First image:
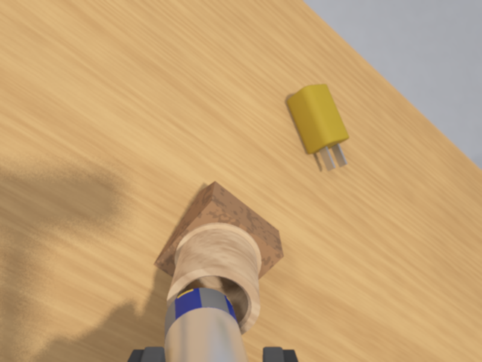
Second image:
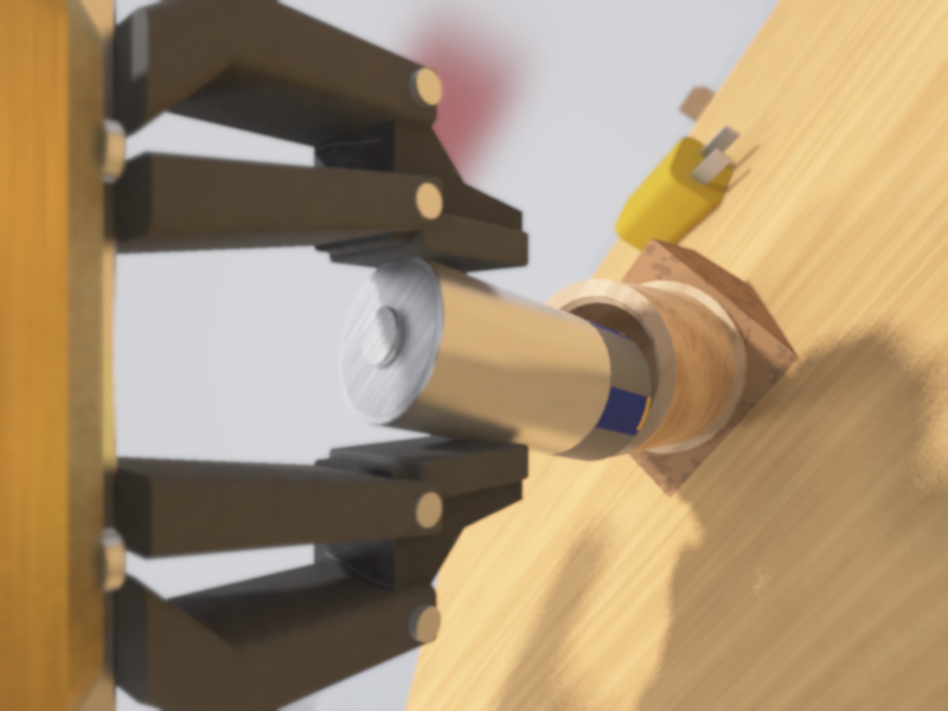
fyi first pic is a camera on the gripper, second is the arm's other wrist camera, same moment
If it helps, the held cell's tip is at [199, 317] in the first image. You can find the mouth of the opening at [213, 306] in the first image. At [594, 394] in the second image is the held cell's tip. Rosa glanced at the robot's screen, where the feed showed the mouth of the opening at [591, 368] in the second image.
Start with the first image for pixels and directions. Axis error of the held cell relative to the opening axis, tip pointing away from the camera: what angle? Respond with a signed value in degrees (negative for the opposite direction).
9

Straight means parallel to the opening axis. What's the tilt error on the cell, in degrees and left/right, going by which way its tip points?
11° left

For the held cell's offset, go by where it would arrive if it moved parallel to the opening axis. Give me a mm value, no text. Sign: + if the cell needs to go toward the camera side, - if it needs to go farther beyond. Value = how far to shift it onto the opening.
3
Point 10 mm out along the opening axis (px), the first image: [211, 326]
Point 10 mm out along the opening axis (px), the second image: [563, 369]
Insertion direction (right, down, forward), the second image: [0.66, 0.00, 0.75]
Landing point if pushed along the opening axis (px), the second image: [602, 394]
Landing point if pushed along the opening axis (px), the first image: [200, 312]
